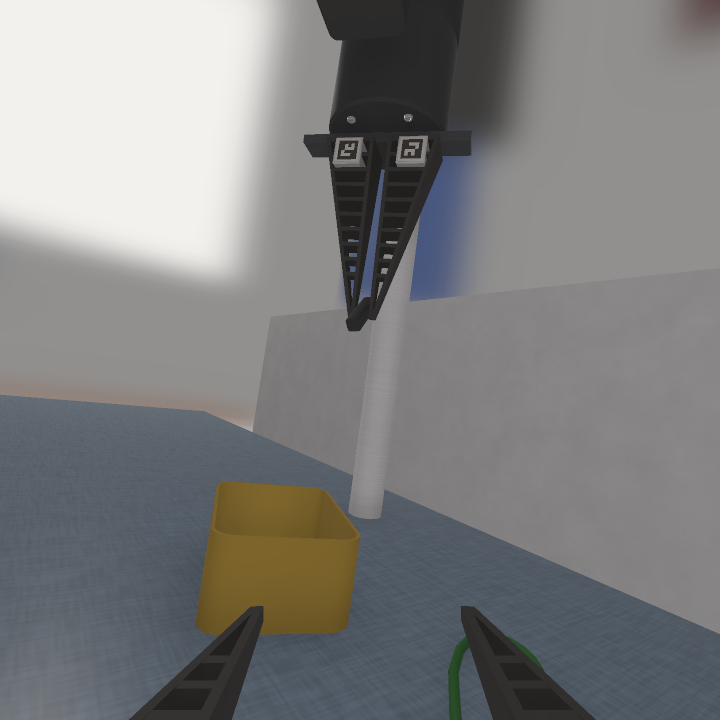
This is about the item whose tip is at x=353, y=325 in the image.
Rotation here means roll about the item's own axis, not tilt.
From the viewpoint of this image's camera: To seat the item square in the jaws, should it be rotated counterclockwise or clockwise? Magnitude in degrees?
11° clockwise
